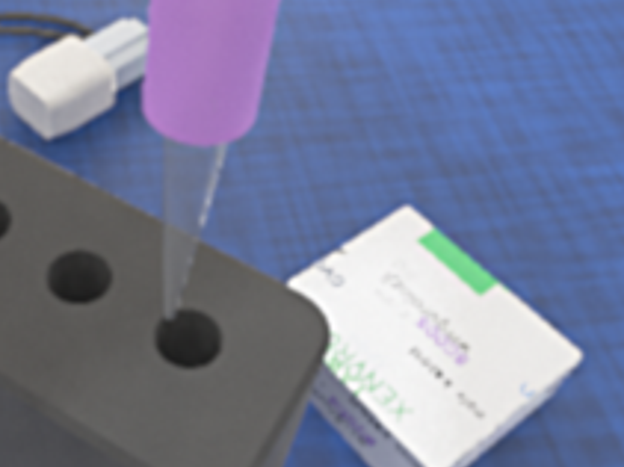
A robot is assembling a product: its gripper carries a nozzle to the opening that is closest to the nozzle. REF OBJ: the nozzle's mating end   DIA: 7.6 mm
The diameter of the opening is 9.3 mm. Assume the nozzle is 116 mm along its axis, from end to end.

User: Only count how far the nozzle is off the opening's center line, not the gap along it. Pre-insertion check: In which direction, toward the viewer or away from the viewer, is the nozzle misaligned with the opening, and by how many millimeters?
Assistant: Away from the viewer, 2.9 mm
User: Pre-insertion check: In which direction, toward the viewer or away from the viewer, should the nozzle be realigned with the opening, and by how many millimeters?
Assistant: Toward the viewer, 2.9 mm
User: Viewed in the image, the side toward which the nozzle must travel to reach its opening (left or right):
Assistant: Right
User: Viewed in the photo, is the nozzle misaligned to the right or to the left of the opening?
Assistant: Left
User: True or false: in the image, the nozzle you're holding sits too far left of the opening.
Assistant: True
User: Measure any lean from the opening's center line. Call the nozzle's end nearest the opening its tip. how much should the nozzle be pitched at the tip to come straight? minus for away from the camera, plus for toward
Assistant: -2°
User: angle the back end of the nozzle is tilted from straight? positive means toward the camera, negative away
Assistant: -2°
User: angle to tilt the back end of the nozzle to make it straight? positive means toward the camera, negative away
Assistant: +2°
